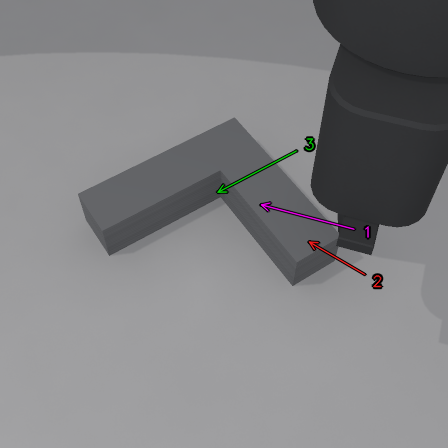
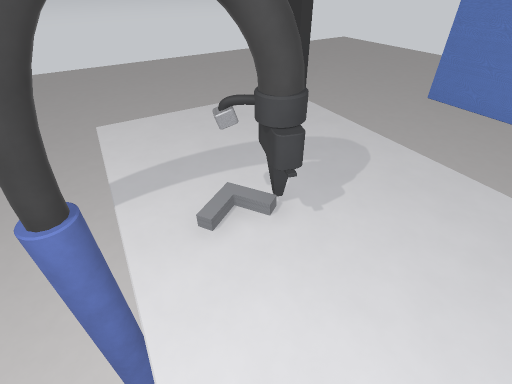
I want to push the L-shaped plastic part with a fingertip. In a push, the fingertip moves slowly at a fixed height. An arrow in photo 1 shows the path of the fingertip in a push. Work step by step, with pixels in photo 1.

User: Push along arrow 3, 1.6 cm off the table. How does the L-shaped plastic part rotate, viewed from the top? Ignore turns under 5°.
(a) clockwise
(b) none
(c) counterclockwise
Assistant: Center of mass: (215, 196)
Path: (296, 150) to (218, 192)
The line of the push goes through the center of mass.
That leaves almost no lever to turn it.
Answer: b
